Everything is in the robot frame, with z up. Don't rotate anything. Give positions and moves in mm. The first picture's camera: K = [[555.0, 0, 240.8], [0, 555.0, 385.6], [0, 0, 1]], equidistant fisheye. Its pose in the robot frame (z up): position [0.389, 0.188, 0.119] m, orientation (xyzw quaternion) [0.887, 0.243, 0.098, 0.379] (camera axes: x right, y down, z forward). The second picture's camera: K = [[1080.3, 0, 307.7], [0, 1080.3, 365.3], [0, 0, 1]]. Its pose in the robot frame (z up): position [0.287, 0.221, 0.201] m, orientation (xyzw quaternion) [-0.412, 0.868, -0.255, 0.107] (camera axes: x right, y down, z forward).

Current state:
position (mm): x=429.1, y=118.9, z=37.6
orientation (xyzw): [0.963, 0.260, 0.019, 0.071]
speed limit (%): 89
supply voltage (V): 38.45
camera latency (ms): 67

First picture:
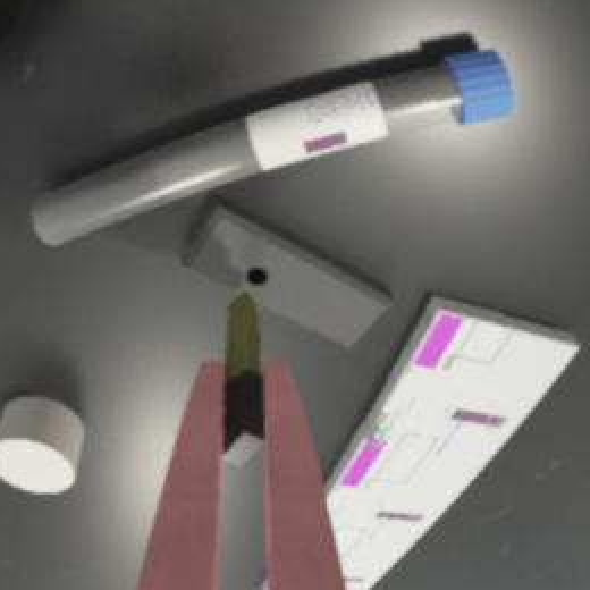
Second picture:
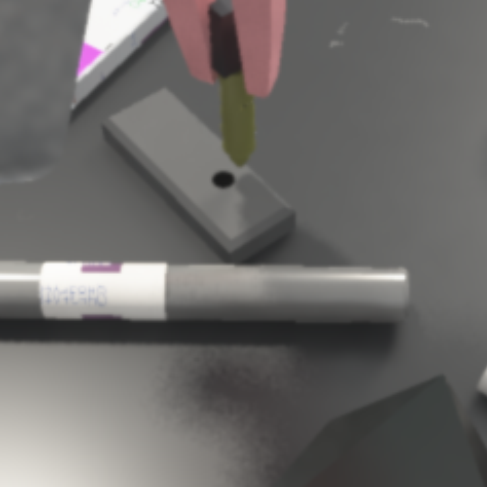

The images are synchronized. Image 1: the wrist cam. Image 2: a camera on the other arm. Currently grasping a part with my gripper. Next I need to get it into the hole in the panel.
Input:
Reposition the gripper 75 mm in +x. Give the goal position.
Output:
x=504.1, y=118.9, z=37.6
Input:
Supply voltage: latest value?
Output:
38.45 V
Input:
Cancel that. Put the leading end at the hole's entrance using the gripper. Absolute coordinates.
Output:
x=430.4, y=122.9, z=33.9
